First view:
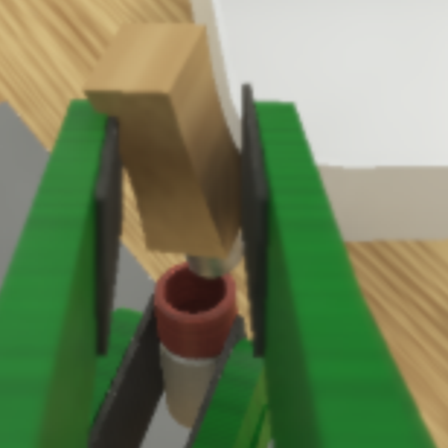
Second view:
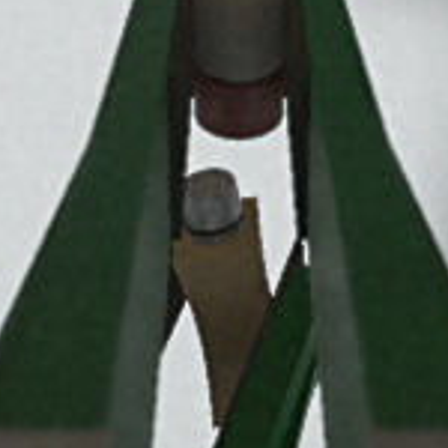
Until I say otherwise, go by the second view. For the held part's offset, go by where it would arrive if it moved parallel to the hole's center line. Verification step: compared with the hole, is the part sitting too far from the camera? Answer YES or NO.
NO
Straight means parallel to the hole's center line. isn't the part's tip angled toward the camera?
no
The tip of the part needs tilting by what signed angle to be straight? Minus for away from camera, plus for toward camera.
+4.3°
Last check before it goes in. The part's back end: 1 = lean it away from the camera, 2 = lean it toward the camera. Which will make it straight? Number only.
1
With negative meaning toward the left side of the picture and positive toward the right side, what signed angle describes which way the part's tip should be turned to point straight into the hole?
+10.5°
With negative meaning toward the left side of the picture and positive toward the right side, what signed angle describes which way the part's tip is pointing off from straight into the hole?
-10.5°
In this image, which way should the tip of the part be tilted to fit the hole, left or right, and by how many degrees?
Right, 10.5 degrees
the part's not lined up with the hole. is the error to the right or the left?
to the left
